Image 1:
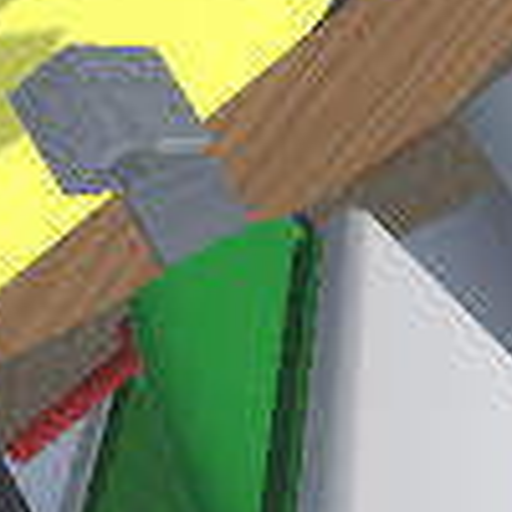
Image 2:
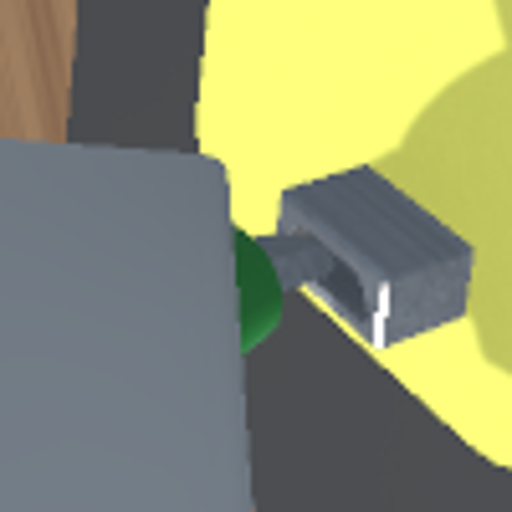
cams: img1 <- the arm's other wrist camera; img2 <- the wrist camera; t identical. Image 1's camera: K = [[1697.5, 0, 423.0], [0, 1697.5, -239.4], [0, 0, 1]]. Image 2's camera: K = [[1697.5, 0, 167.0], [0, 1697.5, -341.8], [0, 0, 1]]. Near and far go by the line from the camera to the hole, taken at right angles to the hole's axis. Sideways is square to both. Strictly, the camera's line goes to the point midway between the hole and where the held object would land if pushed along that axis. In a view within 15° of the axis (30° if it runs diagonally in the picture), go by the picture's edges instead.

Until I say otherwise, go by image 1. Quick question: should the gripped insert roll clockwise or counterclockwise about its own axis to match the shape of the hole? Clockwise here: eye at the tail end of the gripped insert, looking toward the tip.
Clockwise

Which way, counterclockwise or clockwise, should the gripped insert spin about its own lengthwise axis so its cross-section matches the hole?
Clockwise

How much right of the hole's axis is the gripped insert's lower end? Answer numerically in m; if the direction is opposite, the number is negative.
+0.0008

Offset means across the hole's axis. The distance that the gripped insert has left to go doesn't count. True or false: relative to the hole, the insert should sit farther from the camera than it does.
False

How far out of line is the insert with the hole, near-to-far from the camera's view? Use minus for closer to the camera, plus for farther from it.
+2.2 mm
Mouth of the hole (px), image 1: (143, 169)
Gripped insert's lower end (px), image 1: (158, 171)
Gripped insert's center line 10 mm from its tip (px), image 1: (228, 290)
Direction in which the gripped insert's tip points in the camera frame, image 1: [-0.55, -0.75, 0.36]
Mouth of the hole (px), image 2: (325, 268)
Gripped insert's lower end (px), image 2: (304, 249)
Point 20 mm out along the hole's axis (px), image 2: (95, 348)
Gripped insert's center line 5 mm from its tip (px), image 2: (251, 267)
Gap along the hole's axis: 0.0001 m
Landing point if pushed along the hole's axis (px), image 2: (305, 248)
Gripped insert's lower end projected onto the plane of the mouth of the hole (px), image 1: (157, 170)
